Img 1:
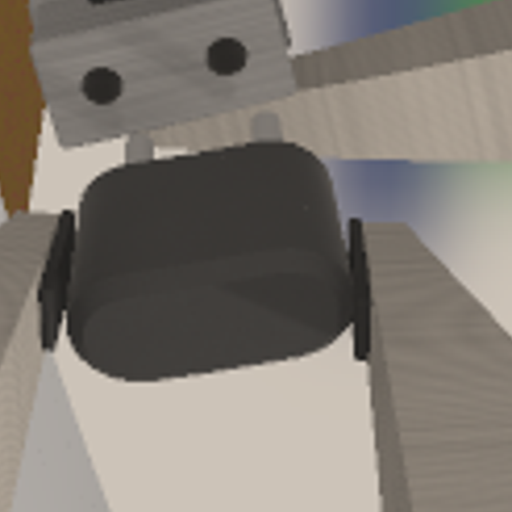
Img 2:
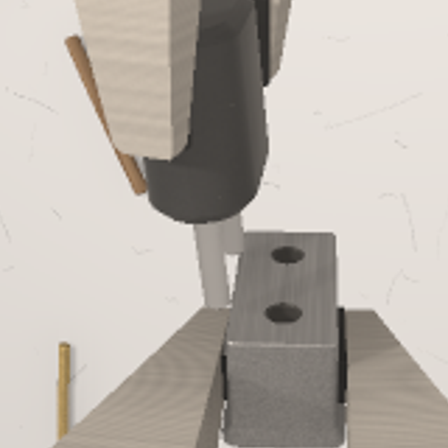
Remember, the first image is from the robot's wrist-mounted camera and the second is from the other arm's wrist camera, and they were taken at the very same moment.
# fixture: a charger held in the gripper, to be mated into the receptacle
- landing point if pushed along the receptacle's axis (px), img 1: (201, 125)

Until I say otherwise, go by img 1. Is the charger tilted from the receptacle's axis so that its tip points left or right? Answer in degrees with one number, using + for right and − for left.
3

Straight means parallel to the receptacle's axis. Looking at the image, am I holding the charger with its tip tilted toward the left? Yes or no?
No
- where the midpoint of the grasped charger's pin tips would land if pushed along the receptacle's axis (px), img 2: (227, 290)
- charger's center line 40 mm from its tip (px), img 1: (209, 288)
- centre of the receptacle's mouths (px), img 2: (285, 282)

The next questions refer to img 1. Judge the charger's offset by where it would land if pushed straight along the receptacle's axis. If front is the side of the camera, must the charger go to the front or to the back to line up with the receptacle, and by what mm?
To the front, 9 mm.

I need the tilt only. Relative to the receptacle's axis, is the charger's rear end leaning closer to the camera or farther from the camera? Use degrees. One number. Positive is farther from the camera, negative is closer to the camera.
6

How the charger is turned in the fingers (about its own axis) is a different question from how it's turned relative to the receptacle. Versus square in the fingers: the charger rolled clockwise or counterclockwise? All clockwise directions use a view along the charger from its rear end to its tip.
counterclockwise
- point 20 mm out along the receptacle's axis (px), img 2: (284, 185)
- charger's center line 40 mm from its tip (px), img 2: (199, 59)
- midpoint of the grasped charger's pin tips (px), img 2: (226, 276)

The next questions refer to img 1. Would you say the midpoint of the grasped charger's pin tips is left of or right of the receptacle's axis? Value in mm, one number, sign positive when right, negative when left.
5

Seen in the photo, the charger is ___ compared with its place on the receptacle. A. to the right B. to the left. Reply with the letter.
A

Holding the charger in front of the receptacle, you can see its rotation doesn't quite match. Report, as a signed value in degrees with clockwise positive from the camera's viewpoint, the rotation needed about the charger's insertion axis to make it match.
-2 degrees
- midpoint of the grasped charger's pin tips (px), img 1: (202, 133)
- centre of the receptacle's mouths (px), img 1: (164, 71)

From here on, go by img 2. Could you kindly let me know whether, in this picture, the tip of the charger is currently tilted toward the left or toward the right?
The tip is tilted toward the right.
